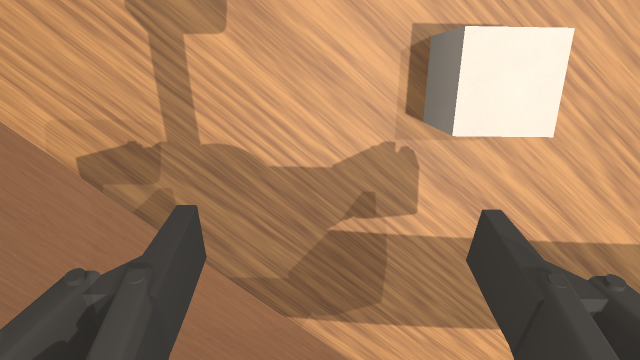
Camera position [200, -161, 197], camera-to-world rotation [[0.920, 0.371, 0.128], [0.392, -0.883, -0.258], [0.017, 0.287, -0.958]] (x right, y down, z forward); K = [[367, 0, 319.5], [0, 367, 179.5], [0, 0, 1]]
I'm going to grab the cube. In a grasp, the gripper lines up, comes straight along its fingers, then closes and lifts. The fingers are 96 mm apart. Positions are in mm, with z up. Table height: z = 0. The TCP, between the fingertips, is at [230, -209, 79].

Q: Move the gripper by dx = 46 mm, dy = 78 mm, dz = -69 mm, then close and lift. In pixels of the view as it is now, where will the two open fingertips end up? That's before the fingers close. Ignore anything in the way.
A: [383, 71] and [575, 76]

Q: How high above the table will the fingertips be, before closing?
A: 10 mm

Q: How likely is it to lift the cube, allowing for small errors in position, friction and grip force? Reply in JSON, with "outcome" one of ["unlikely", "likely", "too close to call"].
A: {"outcome": "likely"}

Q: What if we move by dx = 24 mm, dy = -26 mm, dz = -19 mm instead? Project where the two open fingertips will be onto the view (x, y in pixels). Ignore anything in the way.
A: [249, 284] and [473, 287]

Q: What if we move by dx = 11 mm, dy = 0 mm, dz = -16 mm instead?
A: [239, 225] and [479, 228]

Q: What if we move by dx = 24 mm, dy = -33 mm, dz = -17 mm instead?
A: [243, 300] and [466, 302]

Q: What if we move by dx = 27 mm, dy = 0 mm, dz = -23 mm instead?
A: [280, 232] and [506, 235]

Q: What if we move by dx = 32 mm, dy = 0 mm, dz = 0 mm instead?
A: [286, 264] and [548, 267]

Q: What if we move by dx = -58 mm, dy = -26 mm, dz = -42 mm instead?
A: [90, 196] and [300, 199]

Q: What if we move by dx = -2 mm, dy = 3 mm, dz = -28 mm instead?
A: [217, 197] and [444, 201]
